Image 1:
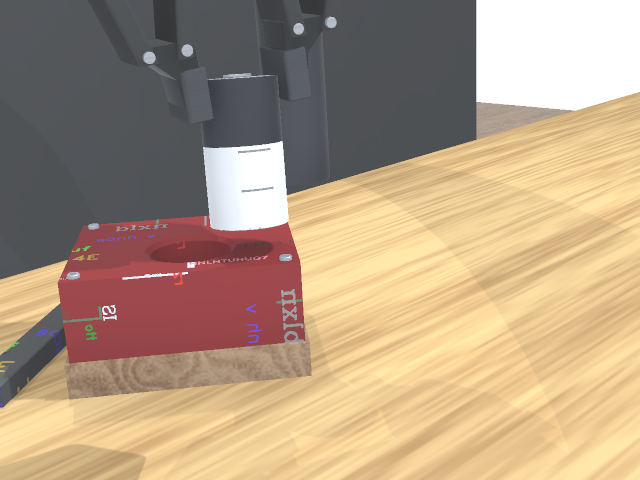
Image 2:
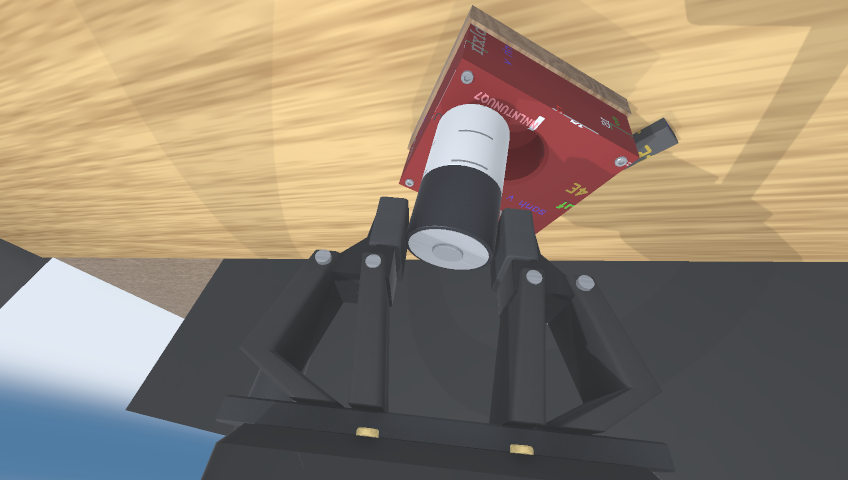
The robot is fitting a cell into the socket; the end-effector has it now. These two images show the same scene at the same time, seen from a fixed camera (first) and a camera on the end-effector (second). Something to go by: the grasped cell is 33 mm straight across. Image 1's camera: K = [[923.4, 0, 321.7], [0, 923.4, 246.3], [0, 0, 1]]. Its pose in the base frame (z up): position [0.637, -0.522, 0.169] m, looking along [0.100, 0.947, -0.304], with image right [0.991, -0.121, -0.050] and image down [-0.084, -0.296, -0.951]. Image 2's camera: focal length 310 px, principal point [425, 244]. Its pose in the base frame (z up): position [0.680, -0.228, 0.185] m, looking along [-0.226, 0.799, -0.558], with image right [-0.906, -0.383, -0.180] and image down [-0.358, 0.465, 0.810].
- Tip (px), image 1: [249, 224]
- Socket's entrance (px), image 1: [190, 248]
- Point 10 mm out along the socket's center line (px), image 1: [188, 226]
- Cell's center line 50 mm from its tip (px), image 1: [239, 104]
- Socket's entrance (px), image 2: [508, 157]
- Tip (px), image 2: [472, 135]
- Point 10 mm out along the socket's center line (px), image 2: [507, 170]
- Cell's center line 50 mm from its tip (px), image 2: [453, 226]
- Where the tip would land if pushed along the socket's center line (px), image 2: [474, 120]
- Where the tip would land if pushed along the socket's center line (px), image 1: [251, 250]
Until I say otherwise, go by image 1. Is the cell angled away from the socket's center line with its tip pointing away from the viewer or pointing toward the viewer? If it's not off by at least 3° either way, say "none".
Toward
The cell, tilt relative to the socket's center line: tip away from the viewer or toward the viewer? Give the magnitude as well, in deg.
Toward, 7°
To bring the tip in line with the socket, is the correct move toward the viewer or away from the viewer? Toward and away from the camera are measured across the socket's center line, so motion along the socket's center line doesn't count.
Away
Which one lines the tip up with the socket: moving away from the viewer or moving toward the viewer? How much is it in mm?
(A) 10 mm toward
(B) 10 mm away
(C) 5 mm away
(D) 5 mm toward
B
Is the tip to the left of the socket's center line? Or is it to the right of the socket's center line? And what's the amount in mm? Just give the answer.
Right, 26 mm
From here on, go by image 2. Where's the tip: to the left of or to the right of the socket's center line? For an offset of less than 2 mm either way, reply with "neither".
Left
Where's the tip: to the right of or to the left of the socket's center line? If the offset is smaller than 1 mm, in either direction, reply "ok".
Left
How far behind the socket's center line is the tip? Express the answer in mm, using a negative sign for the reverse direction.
-21
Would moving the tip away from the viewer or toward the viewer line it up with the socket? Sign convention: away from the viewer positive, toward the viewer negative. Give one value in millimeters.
21
